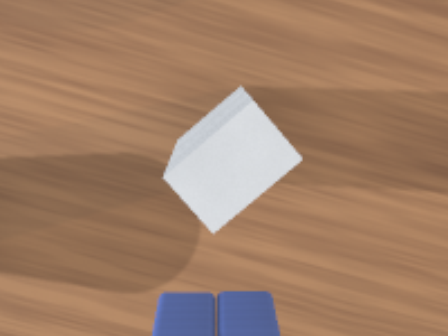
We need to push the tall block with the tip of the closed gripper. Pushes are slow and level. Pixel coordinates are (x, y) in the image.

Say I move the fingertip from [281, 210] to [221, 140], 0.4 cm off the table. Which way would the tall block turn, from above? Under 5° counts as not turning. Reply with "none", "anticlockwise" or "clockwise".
clockwise
